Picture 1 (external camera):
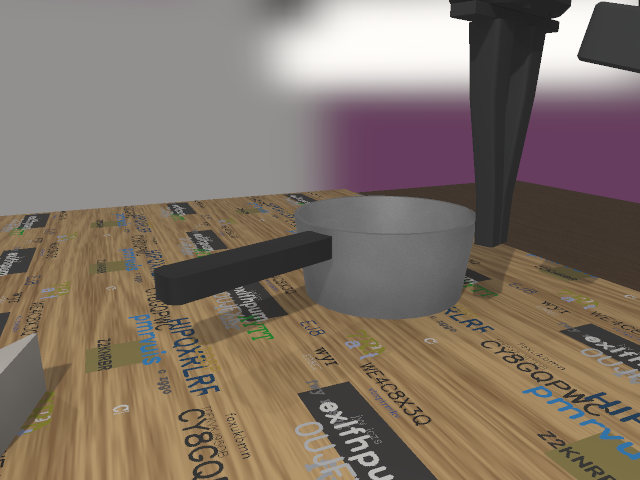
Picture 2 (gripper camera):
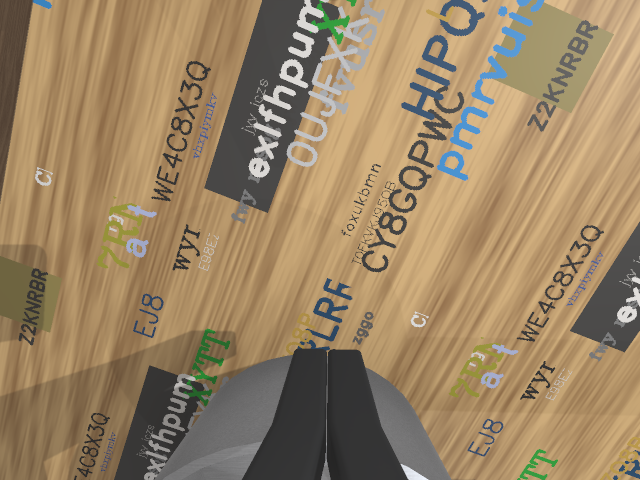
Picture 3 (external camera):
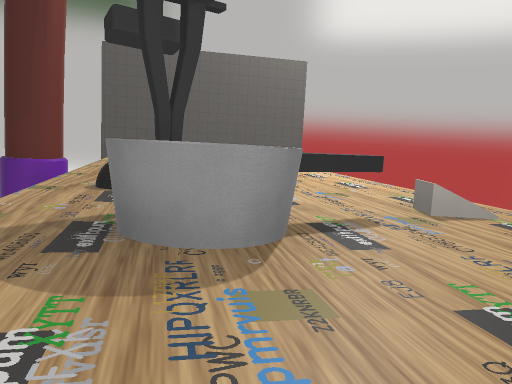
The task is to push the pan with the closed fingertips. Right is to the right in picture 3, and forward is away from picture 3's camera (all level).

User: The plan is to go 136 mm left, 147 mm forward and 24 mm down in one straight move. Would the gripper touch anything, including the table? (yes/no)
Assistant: no
